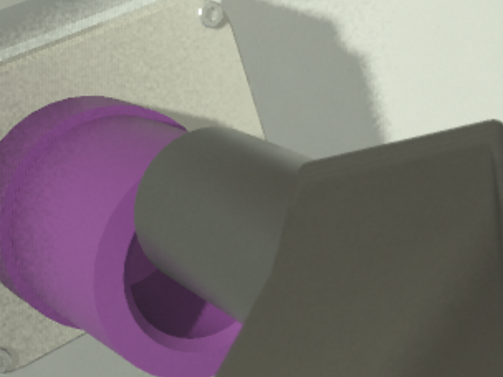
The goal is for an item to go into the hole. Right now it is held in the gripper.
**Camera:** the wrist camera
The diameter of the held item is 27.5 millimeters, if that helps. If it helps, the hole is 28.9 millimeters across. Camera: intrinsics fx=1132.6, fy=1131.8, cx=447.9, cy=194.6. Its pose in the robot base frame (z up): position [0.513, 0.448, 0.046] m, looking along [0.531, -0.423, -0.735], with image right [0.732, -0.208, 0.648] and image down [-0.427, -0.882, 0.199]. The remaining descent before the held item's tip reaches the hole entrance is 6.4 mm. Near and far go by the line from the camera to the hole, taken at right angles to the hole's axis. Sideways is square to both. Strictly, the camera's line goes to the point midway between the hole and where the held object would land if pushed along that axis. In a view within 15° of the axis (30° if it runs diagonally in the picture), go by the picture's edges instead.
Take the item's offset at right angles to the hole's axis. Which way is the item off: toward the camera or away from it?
Toward the camera, 10.2 mm.
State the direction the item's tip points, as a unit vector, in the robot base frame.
[0.05, 0.00, -1.00]
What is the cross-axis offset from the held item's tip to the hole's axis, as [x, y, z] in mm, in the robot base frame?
[-0.6, -14.0, 0.0]
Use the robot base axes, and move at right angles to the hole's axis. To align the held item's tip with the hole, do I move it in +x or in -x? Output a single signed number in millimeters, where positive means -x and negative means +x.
0.6
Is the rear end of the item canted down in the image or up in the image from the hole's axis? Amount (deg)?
Down, 2.3°
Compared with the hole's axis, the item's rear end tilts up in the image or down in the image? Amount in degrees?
Down, 2.3°
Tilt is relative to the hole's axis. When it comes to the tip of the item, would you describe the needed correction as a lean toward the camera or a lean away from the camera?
Toward
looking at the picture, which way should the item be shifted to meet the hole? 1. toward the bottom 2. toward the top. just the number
1
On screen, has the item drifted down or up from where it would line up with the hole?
Up
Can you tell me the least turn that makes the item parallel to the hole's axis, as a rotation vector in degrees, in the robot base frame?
[0, 3, 0]
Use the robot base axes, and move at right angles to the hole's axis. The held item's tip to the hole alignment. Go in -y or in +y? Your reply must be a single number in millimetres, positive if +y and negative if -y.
-14.0
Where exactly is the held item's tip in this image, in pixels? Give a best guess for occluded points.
(205, 203)
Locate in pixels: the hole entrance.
(208, 265)
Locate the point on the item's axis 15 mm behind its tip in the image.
(246, 224)
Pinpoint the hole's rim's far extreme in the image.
(268, 291)
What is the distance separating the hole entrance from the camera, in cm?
21.0 cm
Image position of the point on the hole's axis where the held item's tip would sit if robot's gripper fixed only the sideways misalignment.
(226, 274)
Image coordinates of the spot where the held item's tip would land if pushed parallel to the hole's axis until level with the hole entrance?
(187, 195)
